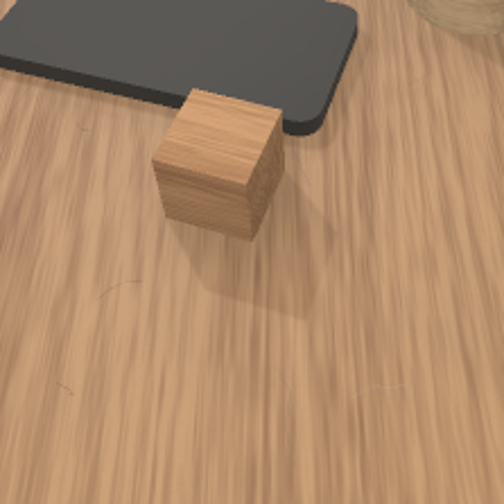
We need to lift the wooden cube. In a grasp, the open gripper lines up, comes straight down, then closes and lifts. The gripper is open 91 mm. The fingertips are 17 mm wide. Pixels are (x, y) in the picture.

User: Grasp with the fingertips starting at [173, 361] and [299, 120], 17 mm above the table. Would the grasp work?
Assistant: Yes.
